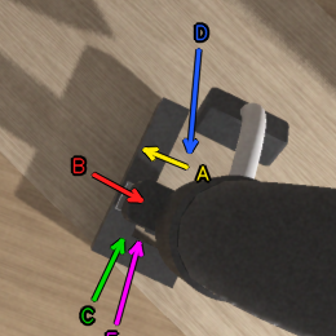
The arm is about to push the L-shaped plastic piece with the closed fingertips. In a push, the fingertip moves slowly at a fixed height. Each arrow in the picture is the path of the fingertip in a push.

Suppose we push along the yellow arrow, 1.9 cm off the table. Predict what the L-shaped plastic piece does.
It slides, and turns counterclockwise by about 20° (seen from above).
